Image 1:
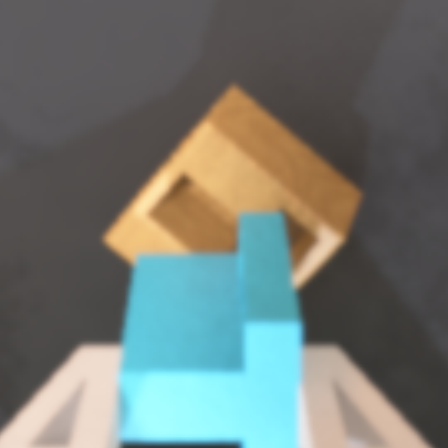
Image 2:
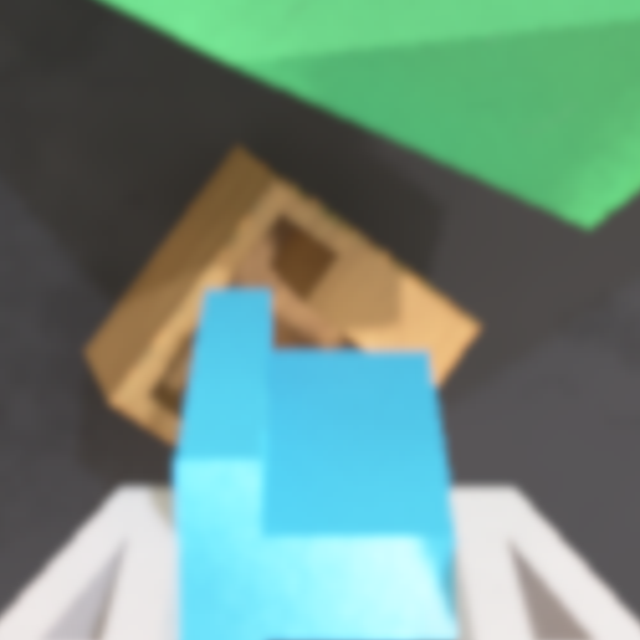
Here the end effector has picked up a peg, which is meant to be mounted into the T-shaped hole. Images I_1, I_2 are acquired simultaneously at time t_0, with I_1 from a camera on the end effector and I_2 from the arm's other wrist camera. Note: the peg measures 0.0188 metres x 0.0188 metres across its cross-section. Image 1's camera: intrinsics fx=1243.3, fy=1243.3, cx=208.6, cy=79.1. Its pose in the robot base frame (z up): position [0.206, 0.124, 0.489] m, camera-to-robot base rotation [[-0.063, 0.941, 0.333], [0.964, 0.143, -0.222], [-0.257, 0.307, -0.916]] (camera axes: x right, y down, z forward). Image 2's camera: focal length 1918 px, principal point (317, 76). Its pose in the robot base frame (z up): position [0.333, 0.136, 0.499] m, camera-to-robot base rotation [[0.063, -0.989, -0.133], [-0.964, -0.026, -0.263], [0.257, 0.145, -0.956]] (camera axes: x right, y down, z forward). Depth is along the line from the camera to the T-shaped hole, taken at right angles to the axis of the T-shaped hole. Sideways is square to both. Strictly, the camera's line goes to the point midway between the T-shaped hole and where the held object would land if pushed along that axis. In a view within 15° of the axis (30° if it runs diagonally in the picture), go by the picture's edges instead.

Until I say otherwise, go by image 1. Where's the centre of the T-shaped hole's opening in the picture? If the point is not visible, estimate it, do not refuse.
(219, 240)
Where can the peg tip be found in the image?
(209, 280)
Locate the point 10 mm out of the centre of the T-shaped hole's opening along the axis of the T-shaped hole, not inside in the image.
(201, 272)
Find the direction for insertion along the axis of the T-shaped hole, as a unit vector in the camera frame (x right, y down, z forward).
[0.26, -0.31, 0.92]
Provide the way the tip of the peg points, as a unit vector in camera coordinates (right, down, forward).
[0.00, -0.23, 0.97]
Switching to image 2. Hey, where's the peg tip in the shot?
(317, 393)
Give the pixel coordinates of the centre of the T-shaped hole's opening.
(300, 364)
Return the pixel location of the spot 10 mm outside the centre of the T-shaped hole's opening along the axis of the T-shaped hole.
(329, 398)
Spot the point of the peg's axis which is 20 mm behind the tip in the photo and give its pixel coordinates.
(317, 499)
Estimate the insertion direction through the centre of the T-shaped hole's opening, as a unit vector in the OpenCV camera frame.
[-0.26, -0.14, 0.96]
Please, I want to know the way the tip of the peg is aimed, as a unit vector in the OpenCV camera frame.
[0.00, -0.23, 0.97]
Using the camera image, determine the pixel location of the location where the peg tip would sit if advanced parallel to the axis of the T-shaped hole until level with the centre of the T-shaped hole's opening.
(287, 358)
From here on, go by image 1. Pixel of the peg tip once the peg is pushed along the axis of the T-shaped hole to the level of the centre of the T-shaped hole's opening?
(228, 245)
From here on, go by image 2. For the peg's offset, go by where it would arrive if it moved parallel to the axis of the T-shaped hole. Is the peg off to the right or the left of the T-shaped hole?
It's off to the left.
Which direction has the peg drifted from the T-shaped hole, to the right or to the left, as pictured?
It has drifted to the left.
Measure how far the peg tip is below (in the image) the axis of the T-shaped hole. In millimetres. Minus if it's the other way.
-1
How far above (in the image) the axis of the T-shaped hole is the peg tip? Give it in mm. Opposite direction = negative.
1
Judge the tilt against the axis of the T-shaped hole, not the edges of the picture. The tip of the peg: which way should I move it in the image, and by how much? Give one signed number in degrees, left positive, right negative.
14.8°
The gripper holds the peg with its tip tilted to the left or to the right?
The tip is tilted to the right.
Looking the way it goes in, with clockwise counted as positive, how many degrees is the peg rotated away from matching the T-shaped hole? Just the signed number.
-38.5
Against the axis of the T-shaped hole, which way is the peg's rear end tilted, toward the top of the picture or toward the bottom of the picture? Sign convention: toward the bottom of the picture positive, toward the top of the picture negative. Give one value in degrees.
5.0
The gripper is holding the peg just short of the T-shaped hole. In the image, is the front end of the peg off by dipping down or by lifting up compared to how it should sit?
up
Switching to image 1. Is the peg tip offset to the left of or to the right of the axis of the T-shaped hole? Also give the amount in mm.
1 mm right
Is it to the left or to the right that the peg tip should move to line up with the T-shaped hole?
left
